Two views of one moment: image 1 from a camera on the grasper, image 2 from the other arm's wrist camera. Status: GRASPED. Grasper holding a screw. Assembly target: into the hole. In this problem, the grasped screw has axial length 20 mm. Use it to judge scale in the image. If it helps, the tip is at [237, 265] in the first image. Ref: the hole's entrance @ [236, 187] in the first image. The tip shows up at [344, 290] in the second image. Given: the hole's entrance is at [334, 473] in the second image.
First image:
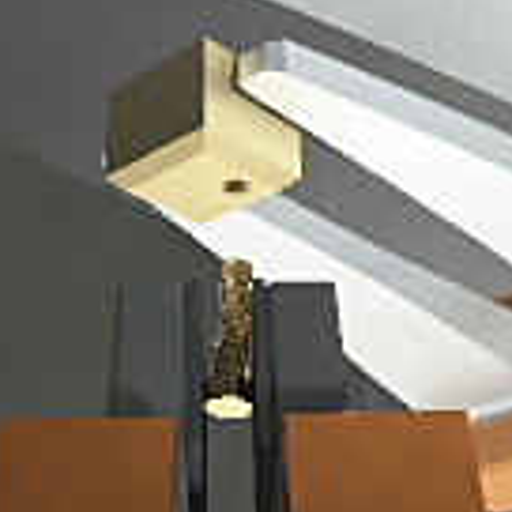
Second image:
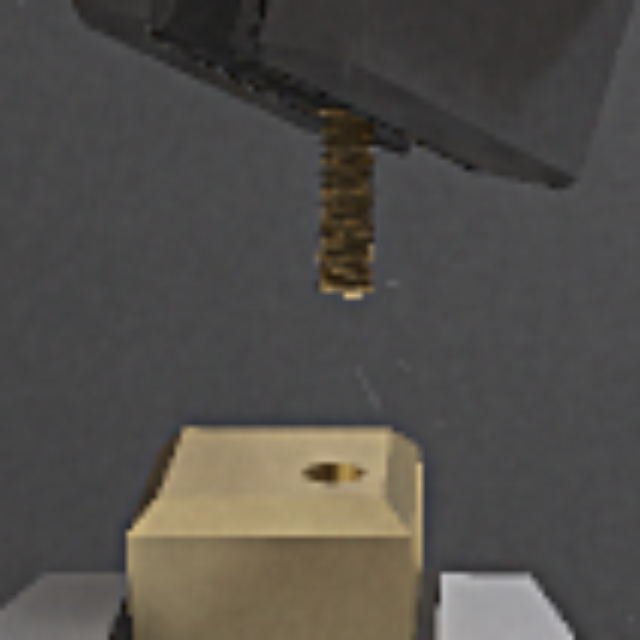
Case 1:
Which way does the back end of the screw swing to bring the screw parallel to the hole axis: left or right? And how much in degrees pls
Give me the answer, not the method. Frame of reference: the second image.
3° left
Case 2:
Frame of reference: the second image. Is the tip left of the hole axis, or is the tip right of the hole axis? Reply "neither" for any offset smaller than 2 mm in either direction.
neither
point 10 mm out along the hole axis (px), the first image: [237, 254]
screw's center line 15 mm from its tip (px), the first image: [230, 368]
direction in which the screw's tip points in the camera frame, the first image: [0.06, -0.88, 0.47]
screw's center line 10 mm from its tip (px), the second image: [348, 133]
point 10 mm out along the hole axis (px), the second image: [329, 328]
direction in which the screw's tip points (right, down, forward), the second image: [-0.06, 0.94, 0.33]
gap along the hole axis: 12 mm
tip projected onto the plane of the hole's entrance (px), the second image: [349, 468]
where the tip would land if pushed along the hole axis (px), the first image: [236, 182]
